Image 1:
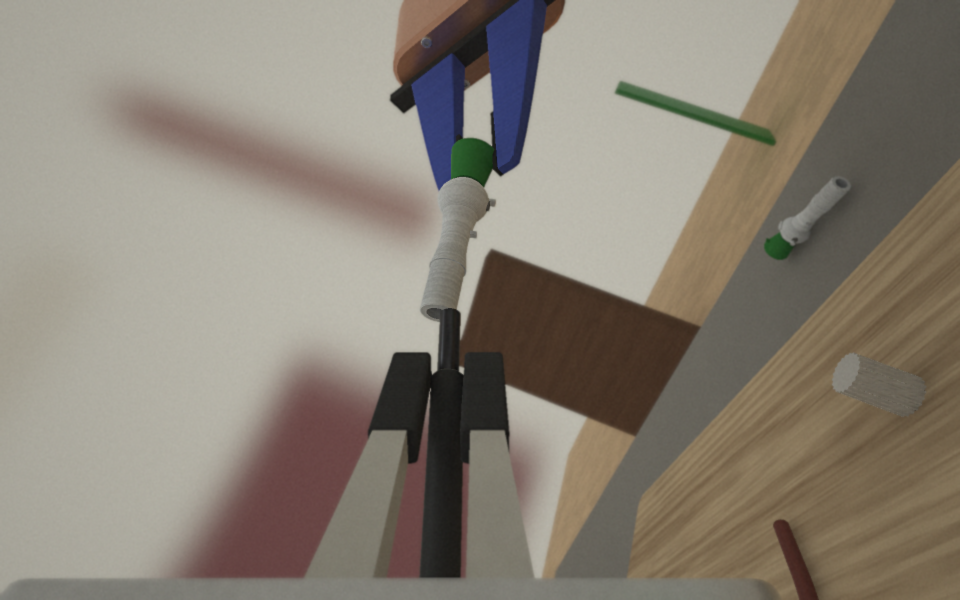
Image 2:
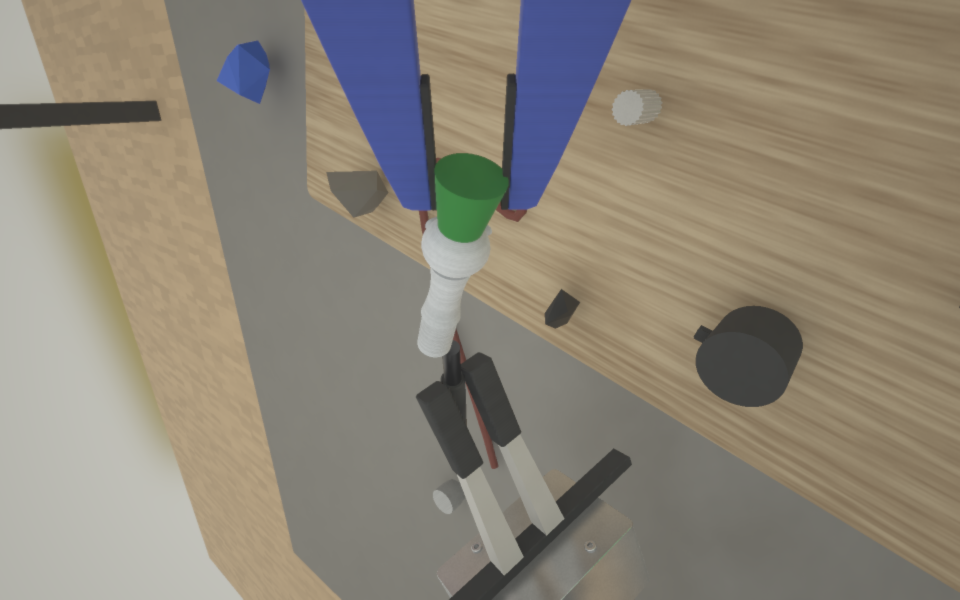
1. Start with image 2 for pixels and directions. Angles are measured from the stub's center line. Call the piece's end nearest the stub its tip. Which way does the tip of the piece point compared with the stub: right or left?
Left

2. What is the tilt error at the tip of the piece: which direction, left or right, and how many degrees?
Left, 11°

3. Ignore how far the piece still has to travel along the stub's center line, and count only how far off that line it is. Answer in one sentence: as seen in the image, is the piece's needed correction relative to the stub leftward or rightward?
Its needed correction is rightward.

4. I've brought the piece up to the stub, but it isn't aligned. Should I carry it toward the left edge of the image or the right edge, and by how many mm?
The right edge, 5.2 mm
